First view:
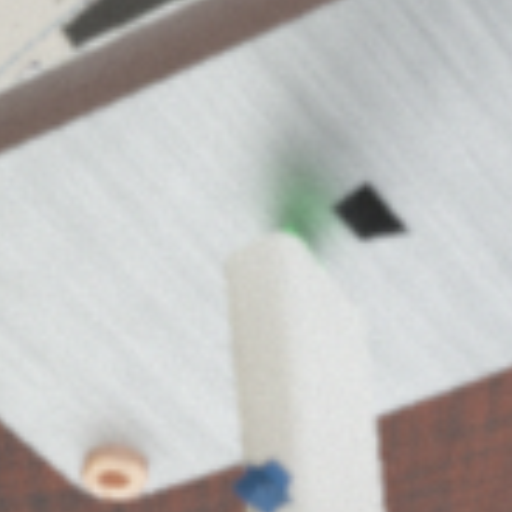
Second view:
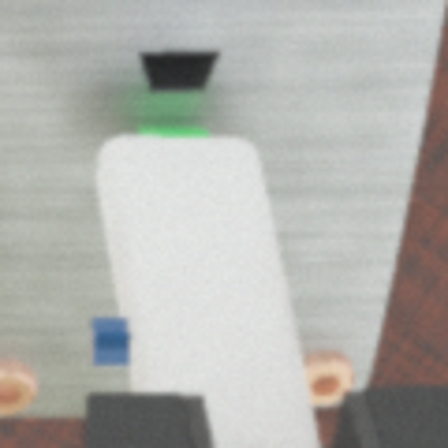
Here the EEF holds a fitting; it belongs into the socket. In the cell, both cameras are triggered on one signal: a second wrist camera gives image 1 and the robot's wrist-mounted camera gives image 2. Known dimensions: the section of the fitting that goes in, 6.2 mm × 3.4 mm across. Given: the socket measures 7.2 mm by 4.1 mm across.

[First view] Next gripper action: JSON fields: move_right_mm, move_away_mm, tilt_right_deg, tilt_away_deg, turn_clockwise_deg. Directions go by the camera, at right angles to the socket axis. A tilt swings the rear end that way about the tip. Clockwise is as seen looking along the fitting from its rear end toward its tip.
{"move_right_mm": 6.3, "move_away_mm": -3.6, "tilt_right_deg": -5, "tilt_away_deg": 5, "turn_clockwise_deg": -1}
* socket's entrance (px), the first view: (367, 216)
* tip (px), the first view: (290, 252)
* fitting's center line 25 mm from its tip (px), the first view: (312, 477)
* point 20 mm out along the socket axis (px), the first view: (367, 407)
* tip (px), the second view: (171, 142)
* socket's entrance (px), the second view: (178, 72)
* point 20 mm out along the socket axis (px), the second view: (208, 210)
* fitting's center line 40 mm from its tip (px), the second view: (225, 419)
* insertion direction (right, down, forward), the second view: [0.00, -0.59, 0.81]
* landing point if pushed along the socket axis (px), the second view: (170, 137)
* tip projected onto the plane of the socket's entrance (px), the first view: (291, 245)
